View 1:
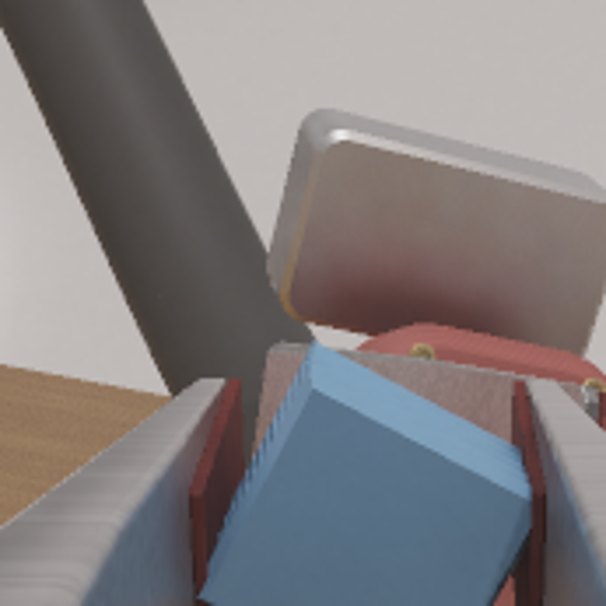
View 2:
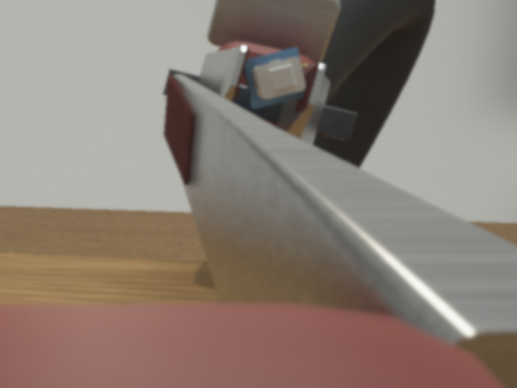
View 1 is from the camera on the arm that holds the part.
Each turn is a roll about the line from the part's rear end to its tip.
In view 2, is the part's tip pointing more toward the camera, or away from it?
Toward
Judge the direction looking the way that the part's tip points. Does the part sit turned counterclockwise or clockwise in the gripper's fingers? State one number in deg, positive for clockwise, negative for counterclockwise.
28
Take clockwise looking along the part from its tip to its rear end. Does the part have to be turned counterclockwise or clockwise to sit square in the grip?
Clockwise
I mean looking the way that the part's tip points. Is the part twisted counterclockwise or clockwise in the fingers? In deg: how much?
28 degrees clockwise
